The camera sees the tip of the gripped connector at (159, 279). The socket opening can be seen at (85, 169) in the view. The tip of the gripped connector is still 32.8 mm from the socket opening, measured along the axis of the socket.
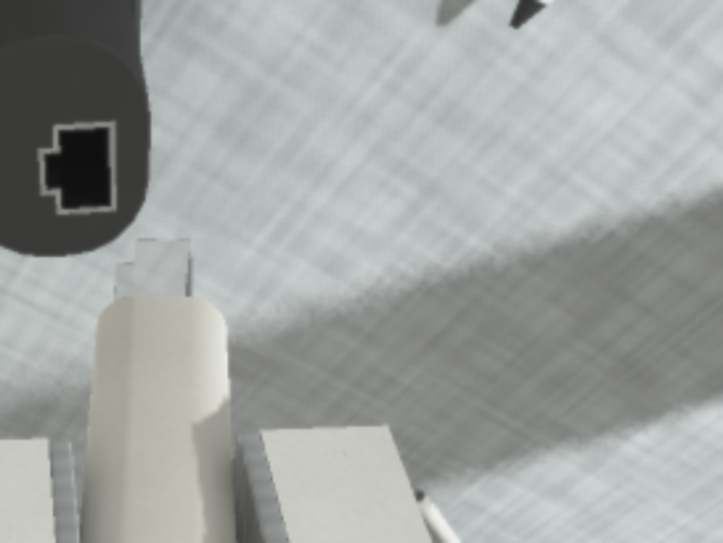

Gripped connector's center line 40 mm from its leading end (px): (155, 508)
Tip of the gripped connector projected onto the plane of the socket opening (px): (139, 148)
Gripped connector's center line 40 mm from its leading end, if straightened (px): (196, 510)

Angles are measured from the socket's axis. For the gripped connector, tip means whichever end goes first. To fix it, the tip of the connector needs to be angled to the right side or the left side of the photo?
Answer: It needs to be angled to the left side.

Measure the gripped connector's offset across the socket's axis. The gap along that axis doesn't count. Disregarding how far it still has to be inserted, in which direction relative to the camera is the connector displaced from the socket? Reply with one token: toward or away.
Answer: toward

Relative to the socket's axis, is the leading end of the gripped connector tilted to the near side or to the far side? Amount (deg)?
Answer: Far side, 1°

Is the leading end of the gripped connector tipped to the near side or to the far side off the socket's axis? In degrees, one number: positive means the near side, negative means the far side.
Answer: -1
